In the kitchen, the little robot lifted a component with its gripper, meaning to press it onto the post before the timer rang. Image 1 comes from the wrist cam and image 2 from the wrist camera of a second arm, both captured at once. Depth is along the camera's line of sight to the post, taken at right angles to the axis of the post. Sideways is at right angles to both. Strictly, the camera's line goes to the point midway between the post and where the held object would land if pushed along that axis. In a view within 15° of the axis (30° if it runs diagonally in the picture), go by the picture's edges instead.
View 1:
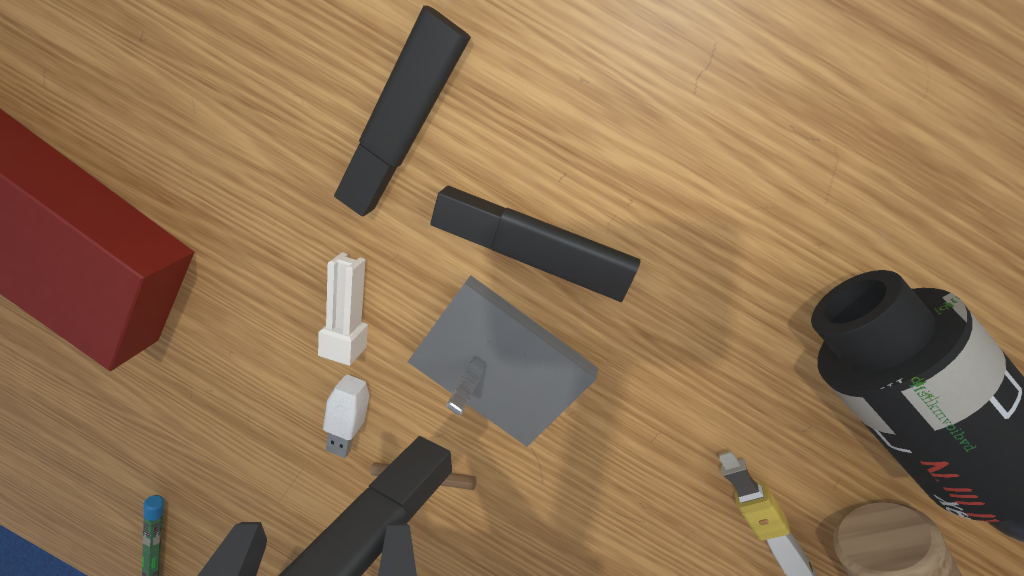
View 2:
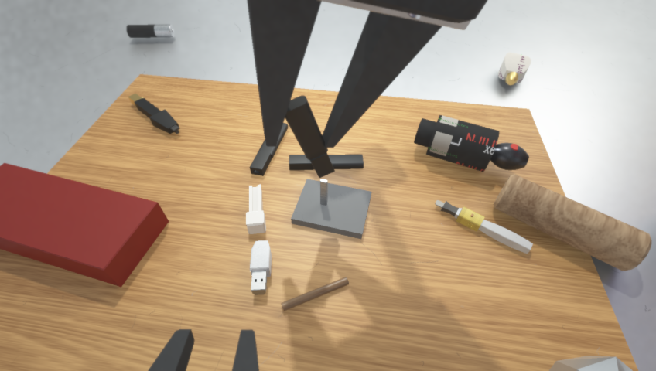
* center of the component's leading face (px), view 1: [435, 453]
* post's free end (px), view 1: [453, 409]
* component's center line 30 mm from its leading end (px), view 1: [350, 543]
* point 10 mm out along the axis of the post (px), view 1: [441, 433]
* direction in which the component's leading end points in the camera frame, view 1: [0.53, -0.44, 0.73]
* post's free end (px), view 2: [323, 180]
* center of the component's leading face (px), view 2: [325, 170]
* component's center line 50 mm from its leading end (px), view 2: [298, 115]
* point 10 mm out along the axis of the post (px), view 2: [323, 169]
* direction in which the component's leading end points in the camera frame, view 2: [0.25, 0.50, 0.83]
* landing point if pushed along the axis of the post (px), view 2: [325, 184]
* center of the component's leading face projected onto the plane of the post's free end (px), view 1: [453, 419]
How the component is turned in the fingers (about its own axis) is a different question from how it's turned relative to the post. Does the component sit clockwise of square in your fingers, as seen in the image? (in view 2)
No
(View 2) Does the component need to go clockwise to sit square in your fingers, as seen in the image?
Yes
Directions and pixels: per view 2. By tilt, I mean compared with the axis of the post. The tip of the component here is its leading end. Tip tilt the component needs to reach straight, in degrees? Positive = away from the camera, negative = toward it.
-10°
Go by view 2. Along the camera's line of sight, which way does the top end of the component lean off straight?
Toward the camera
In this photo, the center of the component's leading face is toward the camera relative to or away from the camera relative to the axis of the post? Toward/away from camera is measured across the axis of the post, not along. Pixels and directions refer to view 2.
toward
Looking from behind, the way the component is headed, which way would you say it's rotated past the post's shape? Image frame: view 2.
Counterclockwise.
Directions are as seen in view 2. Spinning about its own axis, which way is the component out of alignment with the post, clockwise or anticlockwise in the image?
It's out anticlockwise.
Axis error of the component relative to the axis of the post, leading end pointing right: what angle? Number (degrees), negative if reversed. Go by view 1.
14
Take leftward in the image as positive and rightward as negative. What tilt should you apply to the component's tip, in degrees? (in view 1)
14°
